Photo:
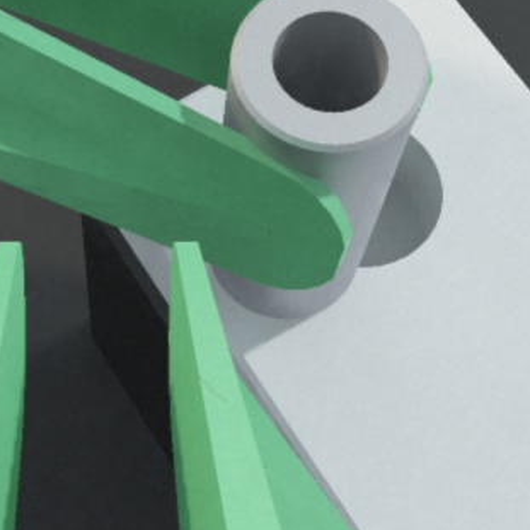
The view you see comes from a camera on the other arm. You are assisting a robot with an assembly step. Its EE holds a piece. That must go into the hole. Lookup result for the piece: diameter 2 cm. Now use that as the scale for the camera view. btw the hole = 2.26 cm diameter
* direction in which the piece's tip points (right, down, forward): [0.02, 0.40, 0.92]
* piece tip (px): (283, 247)

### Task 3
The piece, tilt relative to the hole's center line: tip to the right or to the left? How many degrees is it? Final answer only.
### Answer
0.0°

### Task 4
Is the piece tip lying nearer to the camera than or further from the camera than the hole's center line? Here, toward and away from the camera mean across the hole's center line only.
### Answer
nearer

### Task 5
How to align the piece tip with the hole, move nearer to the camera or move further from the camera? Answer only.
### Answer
further
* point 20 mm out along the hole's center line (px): (381, 121)
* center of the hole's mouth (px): (358, 189)
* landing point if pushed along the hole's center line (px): (283, 248)
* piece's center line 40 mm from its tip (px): (318, 106)
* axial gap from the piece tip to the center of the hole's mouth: 0.1 mm
